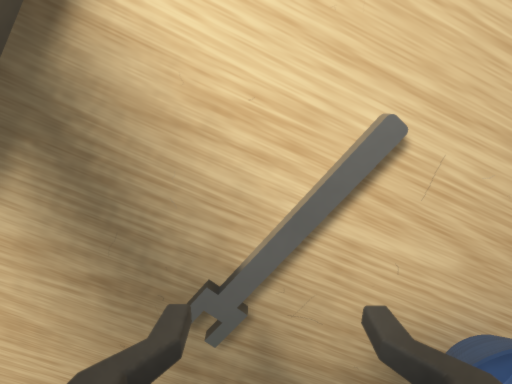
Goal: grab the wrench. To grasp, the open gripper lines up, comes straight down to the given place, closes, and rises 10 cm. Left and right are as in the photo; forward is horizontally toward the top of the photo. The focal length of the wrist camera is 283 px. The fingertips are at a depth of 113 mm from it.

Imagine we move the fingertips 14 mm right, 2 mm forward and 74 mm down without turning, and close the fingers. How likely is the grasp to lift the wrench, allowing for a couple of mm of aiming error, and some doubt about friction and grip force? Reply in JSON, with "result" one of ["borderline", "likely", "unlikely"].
{"result": "borderline"}

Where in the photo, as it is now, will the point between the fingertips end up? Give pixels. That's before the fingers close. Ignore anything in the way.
(290, 230)

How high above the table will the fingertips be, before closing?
9 mm

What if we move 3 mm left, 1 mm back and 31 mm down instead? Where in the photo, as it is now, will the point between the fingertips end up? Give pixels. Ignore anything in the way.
(266, 273)

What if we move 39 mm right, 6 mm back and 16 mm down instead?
(358, 301)

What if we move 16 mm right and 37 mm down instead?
(302, 264)
